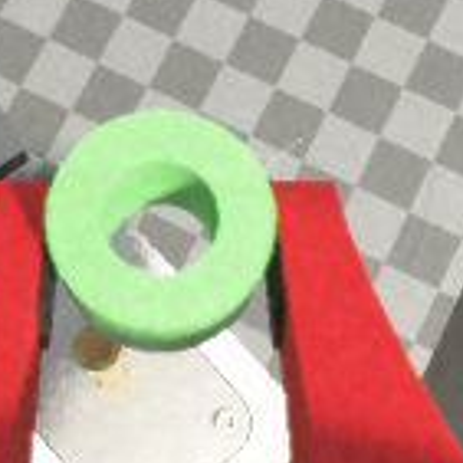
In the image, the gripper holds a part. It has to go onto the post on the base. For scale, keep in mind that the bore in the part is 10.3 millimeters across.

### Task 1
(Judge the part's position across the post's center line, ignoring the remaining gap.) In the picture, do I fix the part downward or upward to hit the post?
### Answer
Fix it downward in the picture.

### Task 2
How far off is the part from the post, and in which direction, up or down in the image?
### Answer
3.6 mm up

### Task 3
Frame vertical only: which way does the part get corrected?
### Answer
Toward the bottom

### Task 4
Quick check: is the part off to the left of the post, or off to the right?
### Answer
It's off to the right.

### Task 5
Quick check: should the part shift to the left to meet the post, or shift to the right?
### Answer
It should shift to the left.
